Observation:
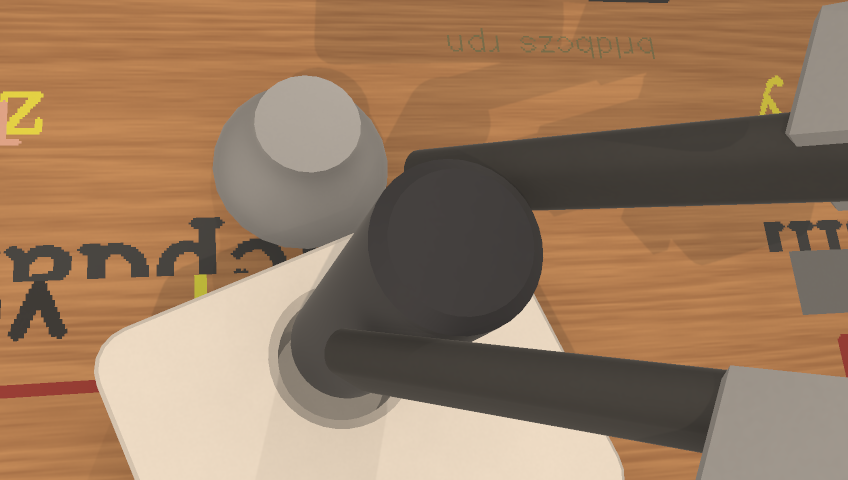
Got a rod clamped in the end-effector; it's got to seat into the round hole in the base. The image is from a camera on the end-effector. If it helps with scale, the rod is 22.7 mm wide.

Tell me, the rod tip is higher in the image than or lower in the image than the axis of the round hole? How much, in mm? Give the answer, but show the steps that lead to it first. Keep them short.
Bottom at [344, 343], round hole at [342, 354]
Gap along the axis ≈ 2.1 mm
Pushed straight in, it lands at [343, 345]
Its miss has a component of 9.0 px up in the image
Scale that way ≈ 4.78 px/mm
Offset = 9.0 / 4.78 = 1.9 mm
So: 1.9 mm higher

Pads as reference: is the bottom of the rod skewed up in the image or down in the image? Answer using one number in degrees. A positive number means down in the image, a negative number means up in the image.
-1

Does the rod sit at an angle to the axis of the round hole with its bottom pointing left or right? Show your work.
Bottom at [344, 343]
50 mm back along its center line: [402, 293]
If it were straight, that would be at [377, 278]
The difference has a component of 25.1 px right
At about 6.47 px/mm, that's 25.1 / 6.47 = 3.9 mm
Its back end leans asin(3.9 / 50) = 4° that way, so its bottom points left
So: left

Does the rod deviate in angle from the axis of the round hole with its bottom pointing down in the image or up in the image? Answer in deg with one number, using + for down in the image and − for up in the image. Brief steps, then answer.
Bottom at [344, 343]
50 mm back along its center line: [402, 293]
If it were straight, that would be at [377, 278]
The difference has a component of 13.2 px down in the image
At about 6.31 px/mm, that's 13.2 / 6.31 = 2.1 mm
Its back end leans asin(2.1 / 50) = 2° that way, so its bottom points up in the image
So: -2
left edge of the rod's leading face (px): [299, 341]
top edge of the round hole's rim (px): [344, 292]
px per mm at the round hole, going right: 4.8
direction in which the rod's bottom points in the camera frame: [-0.26, 0.26, 0.93]
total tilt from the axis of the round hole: 5 degrees
